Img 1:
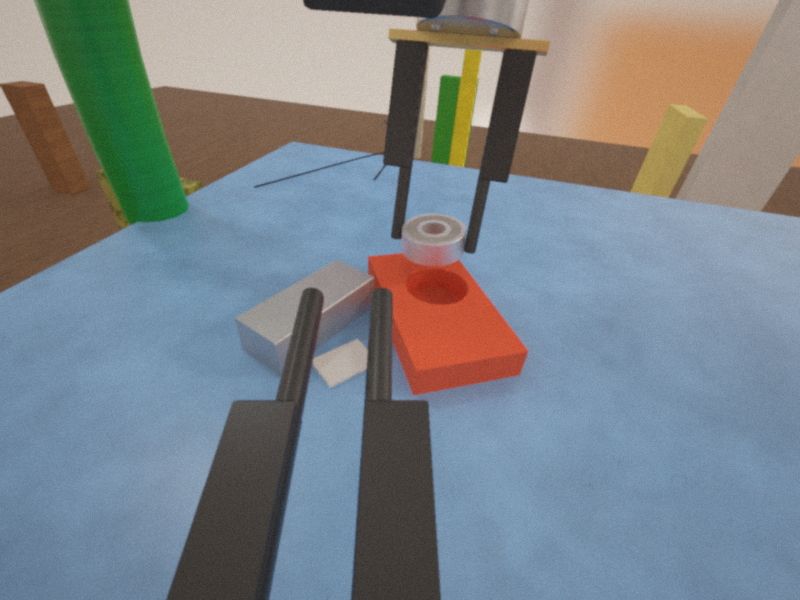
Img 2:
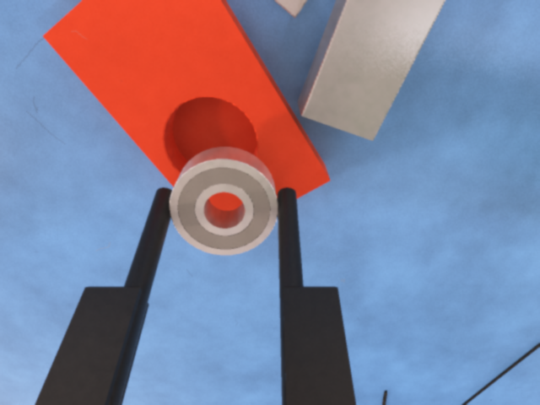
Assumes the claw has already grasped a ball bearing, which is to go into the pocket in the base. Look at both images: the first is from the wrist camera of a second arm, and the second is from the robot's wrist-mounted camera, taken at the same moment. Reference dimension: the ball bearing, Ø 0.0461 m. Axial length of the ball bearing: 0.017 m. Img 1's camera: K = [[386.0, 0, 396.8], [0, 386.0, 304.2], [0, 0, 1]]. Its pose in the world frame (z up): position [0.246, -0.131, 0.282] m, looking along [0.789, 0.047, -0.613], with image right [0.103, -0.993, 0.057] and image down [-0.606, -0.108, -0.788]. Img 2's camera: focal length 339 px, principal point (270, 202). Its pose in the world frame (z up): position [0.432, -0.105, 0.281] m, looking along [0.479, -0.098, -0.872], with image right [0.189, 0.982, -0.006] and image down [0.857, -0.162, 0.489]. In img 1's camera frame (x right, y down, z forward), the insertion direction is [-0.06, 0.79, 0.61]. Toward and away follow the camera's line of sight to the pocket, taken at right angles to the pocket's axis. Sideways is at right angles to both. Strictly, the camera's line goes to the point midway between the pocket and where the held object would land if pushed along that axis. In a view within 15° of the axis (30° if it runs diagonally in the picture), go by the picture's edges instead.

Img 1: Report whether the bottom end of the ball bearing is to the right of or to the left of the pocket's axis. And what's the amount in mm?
left, 6 mm
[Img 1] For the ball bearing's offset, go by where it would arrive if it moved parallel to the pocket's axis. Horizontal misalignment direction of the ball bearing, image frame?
left
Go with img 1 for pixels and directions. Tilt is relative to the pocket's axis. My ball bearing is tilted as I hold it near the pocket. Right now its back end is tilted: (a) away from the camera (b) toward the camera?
b
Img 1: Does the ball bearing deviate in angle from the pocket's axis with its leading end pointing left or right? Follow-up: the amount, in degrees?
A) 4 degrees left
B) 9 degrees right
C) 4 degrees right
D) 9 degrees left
C
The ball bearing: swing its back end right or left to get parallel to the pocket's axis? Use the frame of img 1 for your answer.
right
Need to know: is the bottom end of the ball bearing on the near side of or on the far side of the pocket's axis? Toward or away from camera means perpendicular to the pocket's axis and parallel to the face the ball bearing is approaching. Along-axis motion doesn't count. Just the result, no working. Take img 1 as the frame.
far side
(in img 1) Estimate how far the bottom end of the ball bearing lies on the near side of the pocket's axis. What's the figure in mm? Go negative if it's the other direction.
-19
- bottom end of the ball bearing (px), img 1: (433, 248)
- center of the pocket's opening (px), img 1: (436, 285)
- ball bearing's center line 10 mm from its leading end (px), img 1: (433, 237)
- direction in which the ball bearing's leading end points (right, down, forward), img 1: [0.03, 0.77, 0.64]
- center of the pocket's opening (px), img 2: (210, 144)
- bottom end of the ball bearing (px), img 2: (226, 194)
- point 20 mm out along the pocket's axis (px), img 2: (203, 160)
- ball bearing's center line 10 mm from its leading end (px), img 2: (225, 203)
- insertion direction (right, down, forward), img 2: [0.01, -0.49, 0.87]
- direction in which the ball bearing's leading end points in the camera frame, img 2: [-0.06, -0.43, 0.90]
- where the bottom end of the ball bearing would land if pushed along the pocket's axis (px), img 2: (231, 176)
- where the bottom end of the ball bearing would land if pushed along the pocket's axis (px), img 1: (430, 270)
